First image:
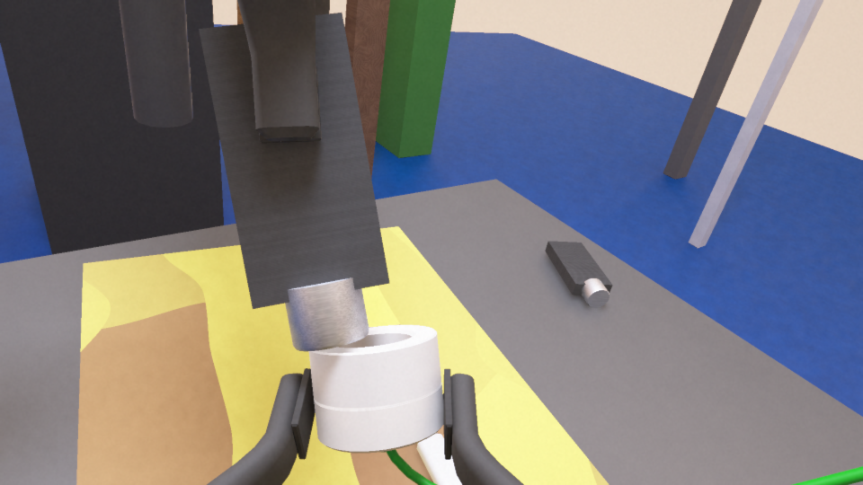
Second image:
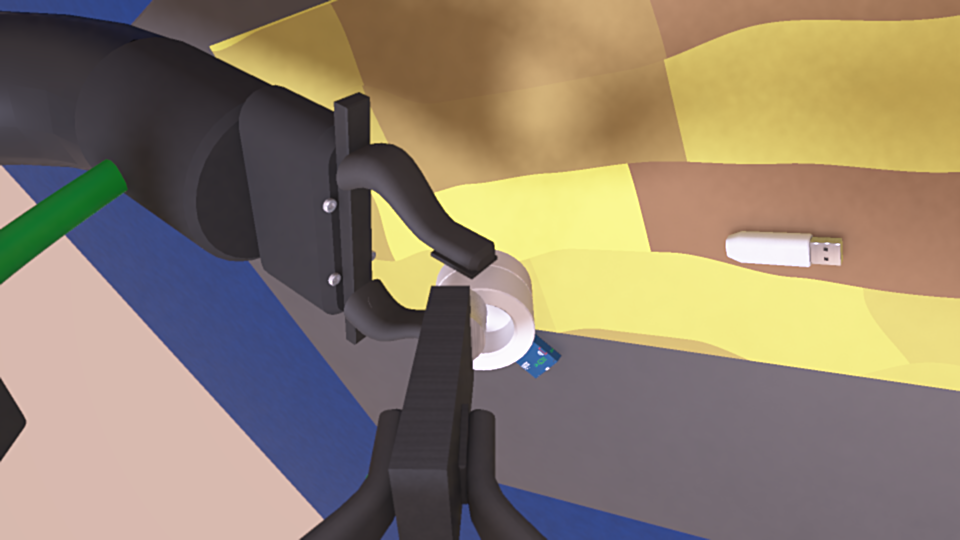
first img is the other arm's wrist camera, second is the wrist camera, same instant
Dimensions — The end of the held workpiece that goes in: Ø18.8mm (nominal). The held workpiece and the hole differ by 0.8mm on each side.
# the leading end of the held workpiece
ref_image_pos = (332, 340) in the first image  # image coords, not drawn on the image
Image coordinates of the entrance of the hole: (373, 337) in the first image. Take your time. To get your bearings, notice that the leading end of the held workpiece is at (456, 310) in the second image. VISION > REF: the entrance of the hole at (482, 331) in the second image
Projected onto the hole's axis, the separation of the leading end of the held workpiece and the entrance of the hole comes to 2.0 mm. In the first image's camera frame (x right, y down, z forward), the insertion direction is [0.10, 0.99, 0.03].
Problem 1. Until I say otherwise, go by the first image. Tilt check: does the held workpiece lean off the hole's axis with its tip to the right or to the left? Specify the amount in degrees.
Right, 4.4°

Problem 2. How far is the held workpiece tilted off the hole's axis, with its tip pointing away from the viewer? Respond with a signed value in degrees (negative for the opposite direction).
+1.0

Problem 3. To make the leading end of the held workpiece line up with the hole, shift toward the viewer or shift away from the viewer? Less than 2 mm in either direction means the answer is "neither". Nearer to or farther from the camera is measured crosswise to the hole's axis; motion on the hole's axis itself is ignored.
Away

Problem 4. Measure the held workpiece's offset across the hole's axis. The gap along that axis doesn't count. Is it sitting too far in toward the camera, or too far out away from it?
Too far in toward the camera
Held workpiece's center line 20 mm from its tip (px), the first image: (317, 261)
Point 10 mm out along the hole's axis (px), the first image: (369, 300)
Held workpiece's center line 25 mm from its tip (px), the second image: (449, 361)
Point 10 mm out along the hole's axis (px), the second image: (481, 353)
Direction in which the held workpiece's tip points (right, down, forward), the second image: [0.05, -0.50, 0.87]
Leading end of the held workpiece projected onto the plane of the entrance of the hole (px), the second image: (457, 306)
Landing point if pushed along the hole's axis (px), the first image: (333, 348)
